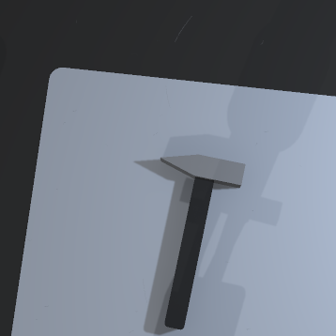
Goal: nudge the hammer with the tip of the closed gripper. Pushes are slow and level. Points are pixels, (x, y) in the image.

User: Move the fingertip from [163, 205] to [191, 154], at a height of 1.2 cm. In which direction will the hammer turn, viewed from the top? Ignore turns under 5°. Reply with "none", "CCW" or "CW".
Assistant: CW
